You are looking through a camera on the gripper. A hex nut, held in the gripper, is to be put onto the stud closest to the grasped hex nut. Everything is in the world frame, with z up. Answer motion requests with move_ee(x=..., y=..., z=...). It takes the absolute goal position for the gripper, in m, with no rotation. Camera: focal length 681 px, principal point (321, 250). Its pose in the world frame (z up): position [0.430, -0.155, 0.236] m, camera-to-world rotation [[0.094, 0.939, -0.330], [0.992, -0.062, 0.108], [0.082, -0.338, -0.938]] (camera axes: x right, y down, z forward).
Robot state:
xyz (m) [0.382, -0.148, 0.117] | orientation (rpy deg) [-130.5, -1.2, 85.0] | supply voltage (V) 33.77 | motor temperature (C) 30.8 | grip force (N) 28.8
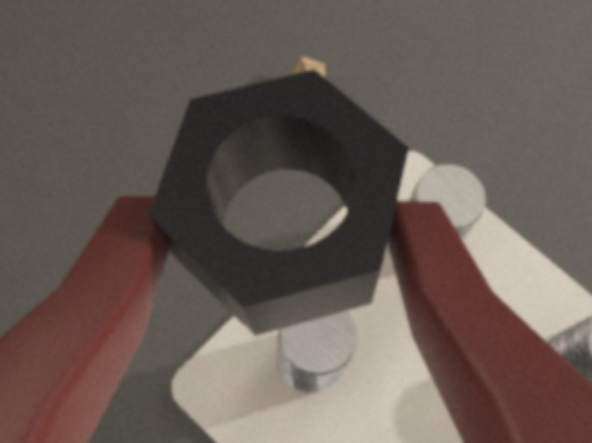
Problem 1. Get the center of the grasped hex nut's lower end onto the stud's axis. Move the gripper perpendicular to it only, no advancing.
move_ee(x=0.388, y=-0.137, z=0.117)
